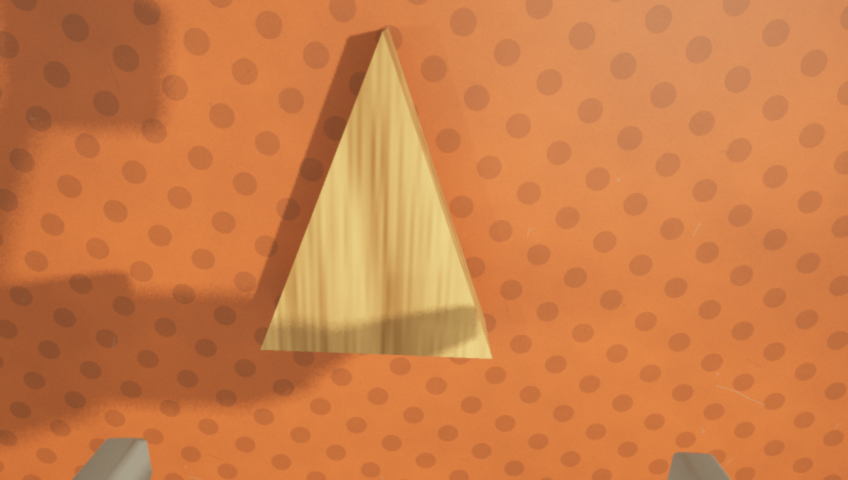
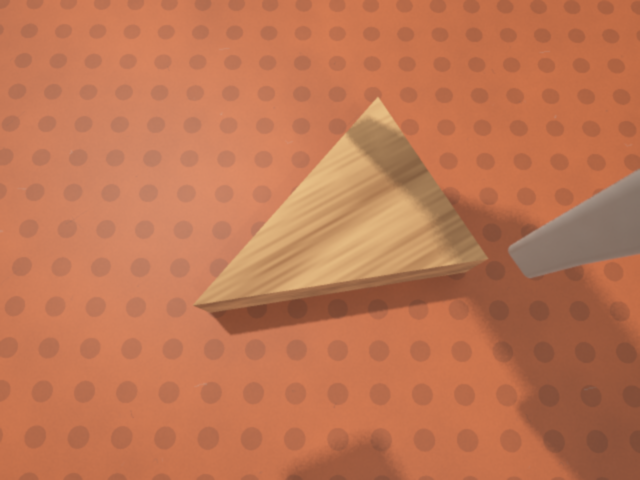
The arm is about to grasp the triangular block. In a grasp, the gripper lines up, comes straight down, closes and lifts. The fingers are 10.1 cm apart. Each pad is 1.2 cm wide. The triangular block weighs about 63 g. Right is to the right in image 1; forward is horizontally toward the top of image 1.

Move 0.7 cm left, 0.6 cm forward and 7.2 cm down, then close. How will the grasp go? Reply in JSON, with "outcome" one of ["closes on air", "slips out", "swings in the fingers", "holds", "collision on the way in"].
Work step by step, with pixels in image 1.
Open fingertips: (223, 272) and (558, 282)
Their height above the table: 3.4 cm
Way in: clear.
Between the pads: nothing. They close 0.7 cm short of it.
Answer: {"outcome": "closes on air"}
